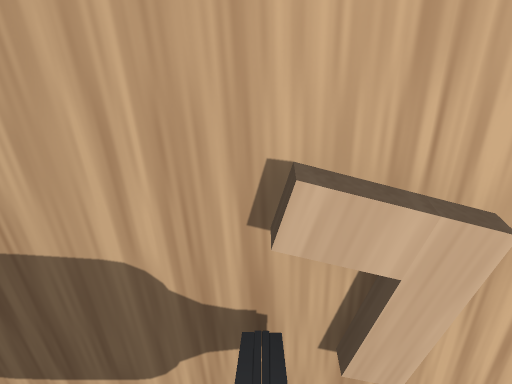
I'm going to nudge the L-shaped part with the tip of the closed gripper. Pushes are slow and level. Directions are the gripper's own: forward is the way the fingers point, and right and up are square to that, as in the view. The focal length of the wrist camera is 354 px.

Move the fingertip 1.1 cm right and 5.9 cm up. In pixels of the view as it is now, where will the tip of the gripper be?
(303, 203)

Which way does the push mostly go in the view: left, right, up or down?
up

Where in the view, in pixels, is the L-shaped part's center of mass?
(390, 276)

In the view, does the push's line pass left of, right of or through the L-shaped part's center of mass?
Left of it

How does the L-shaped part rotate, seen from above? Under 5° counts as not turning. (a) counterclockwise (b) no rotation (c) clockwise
c
